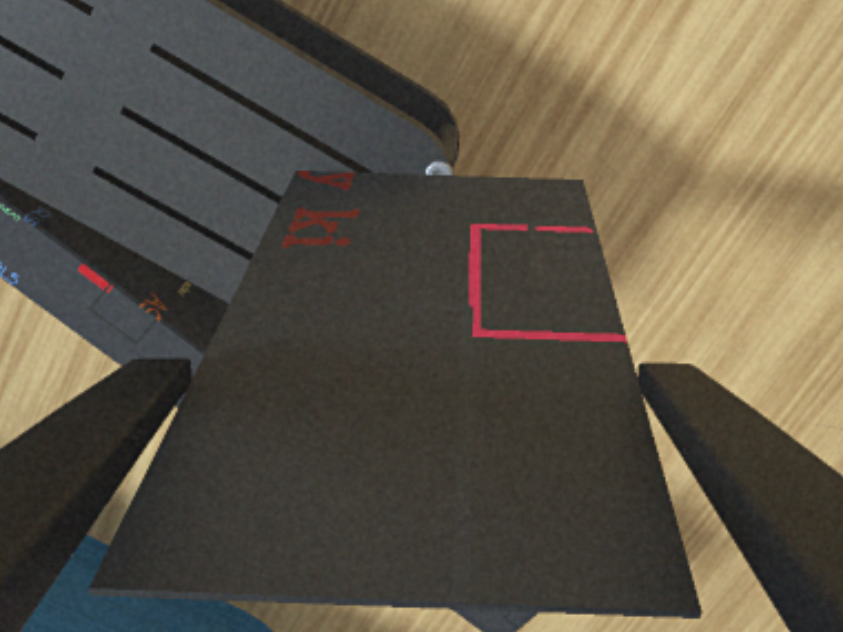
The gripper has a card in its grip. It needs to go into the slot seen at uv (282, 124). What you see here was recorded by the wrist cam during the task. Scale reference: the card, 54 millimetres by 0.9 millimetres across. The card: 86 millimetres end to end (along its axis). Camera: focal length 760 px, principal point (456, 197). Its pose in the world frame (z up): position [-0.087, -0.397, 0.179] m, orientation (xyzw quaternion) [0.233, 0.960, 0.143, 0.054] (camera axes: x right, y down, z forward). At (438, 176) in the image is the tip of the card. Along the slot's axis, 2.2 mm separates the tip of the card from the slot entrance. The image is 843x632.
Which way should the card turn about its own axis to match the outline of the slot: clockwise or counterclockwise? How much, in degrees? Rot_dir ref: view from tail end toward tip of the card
30 degrees clockwise
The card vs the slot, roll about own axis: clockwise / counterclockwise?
Counterclockwise
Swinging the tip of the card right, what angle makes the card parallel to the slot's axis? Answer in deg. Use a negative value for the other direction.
+1
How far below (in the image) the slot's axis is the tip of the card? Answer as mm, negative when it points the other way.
+9.4
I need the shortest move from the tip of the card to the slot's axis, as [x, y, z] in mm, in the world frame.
[21.8, -22.1, 0.0]
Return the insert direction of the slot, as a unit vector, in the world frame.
[0.00, 0.00, -1.00]
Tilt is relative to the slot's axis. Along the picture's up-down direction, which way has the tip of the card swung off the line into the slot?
Upward
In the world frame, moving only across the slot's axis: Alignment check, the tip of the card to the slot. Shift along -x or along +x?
+x
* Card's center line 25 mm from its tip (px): (431, 245)
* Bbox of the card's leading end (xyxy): [303, 170, 575, 183]
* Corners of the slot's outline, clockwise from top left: (156, 44), (407, 192), (403, 199), (152, 52)
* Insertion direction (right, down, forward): [0.04, -0.30, 0.95]
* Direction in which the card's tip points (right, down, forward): [0.03, -0.46, 0.89]
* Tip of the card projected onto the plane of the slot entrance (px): (439, 173)
